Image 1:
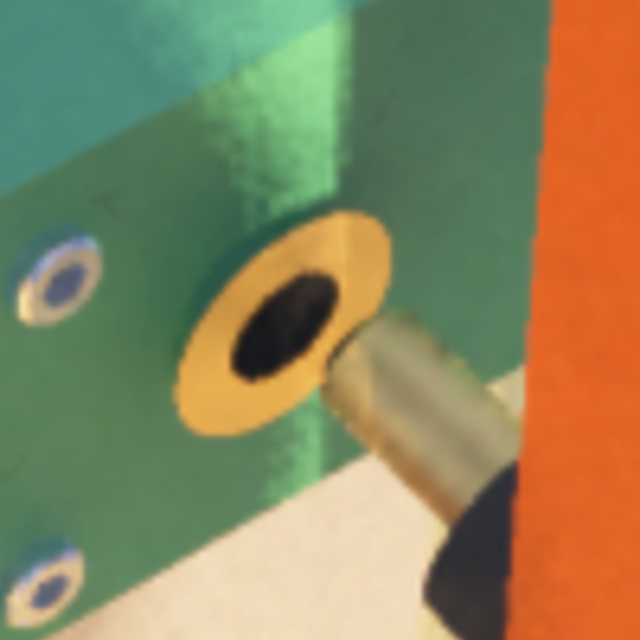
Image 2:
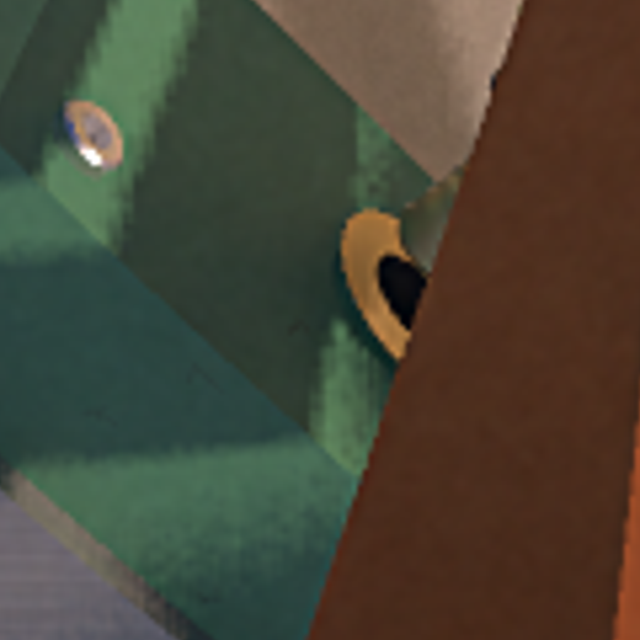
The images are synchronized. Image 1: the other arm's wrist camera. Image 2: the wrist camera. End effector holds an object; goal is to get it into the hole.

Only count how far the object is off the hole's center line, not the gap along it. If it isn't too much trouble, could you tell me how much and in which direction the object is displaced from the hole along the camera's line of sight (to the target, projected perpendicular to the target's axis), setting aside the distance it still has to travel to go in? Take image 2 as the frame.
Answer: 1 mm toward the camera
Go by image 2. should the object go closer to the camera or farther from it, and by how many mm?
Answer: farther from the camera, 1 mm
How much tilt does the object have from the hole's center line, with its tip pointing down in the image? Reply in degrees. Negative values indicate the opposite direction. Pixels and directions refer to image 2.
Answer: +4
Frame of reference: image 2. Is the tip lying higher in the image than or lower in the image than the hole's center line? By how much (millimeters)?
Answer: Higher, 2 mm
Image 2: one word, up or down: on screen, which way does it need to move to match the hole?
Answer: down
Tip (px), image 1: (356, 347)
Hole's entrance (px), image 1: (284, 326)
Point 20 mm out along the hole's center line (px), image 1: (583, 619)
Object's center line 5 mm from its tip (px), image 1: (431, 422)
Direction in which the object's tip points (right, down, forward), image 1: [-0.62, -0.71, 0.34]
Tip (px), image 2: (421, 253)
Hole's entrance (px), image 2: (410, 297)
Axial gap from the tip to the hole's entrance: 3 mm
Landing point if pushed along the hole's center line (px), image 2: (388, 274)
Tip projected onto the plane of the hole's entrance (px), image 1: (318, 310)
